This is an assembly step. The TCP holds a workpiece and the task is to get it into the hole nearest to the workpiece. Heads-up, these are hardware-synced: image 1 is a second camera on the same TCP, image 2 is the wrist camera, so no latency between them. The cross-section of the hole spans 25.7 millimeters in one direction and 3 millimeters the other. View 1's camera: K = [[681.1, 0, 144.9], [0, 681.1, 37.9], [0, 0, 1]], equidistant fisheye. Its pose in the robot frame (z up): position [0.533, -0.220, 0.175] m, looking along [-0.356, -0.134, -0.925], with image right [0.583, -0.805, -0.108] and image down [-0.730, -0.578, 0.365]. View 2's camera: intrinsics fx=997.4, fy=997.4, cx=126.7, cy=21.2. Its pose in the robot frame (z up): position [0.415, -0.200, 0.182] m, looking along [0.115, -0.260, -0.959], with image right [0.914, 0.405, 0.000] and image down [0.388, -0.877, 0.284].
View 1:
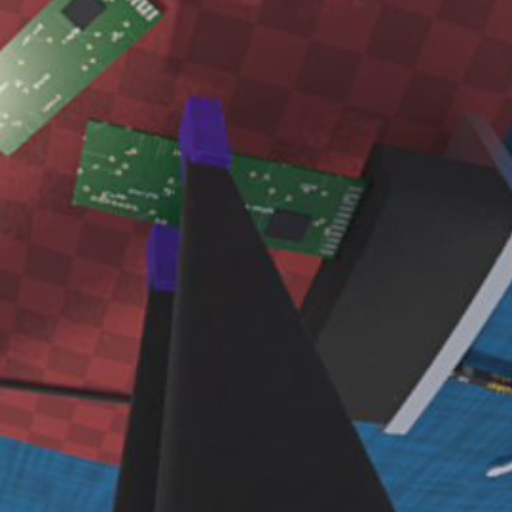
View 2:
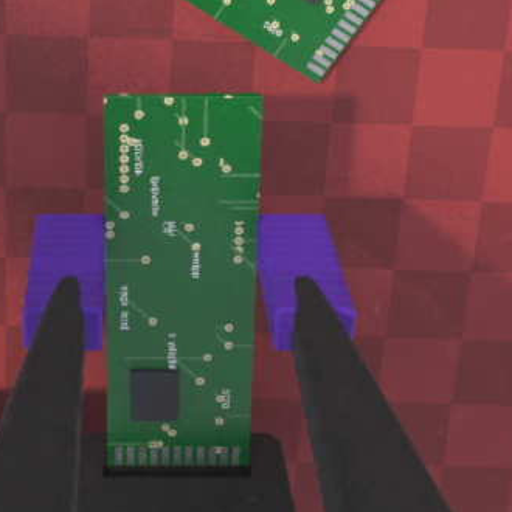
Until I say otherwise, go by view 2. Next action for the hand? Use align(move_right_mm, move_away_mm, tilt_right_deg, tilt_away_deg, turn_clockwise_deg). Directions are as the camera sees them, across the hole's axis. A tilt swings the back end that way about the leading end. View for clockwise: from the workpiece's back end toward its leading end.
align(0.0, -0.1, 0, 0, 0)
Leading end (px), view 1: (348, 220)
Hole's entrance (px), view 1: (354, 222)
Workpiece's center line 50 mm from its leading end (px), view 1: (152, 178)
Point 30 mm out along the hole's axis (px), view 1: (239, 198)
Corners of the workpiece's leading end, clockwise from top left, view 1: (365, 179), (366, 183), (332, 259), (331, 255)
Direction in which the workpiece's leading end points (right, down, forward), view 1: [0.97, 0.23, -0.02]
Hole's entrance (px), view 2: (177, 470)
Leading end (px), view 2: (177, 463)
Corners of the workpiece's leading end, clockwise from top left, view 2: (107, 460), (247, 459), (248, 466), (107, 466)
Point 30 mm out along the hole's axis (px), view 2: (180, 319)
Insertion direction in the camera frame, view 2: [0.00, 0.96, 0.28]
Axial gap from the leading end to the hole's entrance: 1.5 mm
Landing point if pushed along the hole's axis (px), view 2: (177, 470)
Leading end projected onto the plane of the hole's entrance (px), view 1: (354, 221)
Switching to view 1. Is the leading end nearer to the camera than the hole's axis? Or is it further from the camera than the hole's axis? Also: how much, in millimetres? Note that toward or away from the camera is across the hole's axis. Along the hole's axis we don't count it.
0.0 mm
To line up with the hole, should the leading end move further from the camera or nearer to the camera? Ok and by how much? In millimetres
0.0 mm
